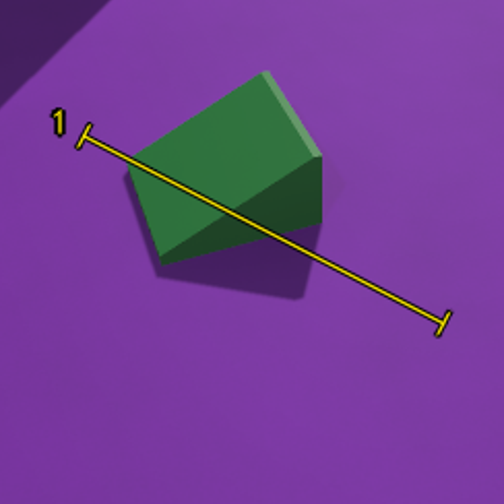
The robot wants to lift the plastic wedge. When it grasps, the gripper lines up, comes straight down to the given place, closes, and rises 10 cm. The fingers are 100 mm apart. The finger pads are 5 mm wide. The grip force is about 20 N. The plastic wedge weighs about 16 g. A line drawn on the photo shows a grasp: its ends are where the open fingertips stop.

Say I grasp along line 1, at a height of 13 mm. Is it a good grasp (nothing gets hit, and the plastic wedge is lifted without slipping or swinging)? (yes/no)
no
